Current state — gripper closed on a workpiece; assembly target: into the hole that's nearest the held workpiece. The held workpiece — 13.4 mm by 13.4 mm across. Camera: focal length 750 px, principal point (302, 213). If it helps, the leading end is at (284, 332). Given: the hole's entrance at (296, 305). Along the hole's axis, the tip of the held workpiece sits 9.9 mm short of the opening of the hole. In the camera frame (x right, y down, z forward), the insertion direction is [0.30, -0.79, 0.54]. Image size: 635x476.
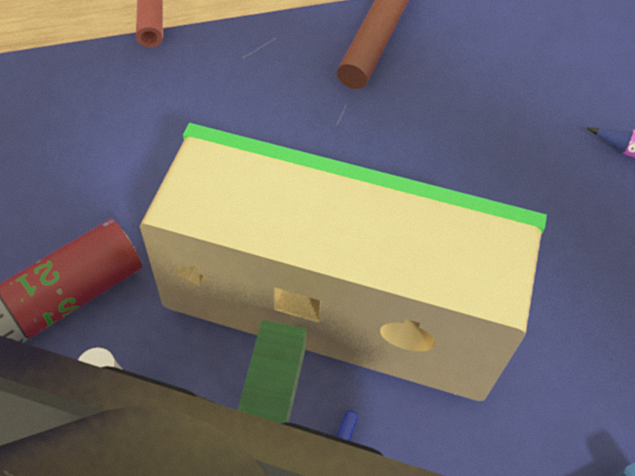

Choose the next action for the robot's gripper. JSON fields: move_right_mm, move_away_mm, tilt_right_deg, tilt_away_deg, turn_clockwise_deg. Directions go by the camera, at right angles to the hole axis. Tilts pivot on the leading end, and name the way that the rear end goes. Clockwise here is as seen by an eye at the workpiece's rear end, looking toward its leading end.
{"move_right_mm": 0.8, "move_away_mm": 0.0, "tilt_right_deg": -5, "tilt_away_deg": 1, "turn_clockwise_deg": 0}
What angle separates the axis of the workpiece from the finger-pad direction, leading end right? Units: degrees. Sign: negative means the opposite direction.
-5
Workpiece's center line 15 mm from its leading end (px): (272, 379)
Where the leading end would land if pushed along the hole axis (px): (294, 304)
